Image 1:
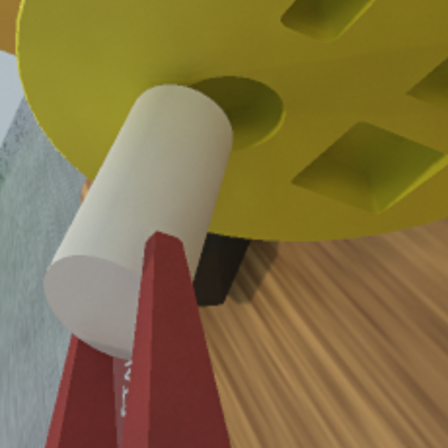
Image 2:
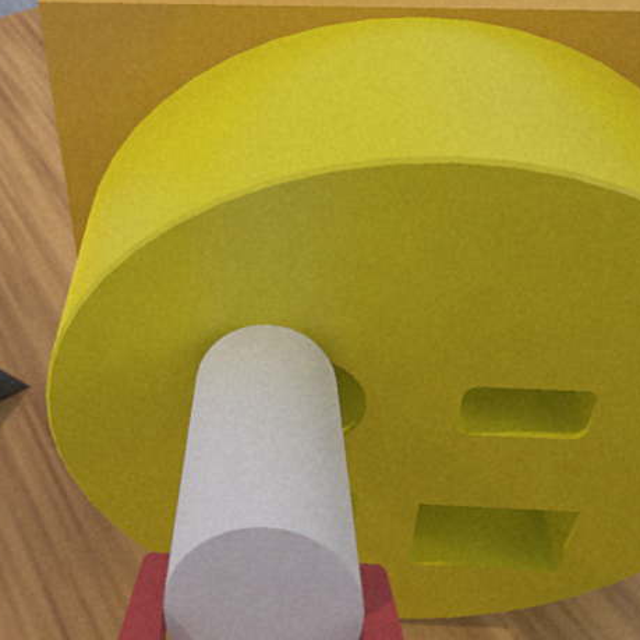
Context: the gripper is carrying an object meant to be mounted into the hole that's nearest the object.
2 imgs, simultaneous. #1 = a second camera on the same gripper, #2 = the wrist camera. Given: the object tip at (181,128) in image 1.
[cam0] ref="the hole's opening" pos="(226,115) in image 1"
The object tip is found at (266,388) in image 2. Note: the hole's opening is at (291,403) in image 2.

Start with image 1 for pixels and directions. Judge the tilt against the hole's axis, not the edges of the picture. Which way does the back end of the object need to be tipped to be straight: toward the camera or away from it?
The back end needs to be tipped away from the camera.
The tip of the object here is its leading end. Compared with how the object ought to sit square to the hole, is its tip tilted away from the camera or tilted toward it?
Away from the camera
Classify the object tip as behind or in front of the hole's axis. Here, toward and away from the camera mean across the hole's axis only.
In front
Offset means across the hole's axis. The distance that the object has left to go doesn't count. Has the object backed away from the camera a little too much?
No
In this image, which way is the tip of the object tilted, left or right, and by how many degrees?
Right, 16 degrees
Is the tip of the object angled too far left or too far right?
Too far right
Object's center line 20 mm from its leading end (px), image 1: (153,195)
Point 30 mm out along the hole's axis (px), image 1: (242,246)
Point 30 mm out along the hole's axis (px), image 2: (291,582)
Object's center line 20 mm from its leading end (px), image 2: (264,469)
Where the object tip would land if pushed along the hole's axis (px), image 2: (266,367)
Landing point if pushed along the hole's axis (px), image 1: (180,113)
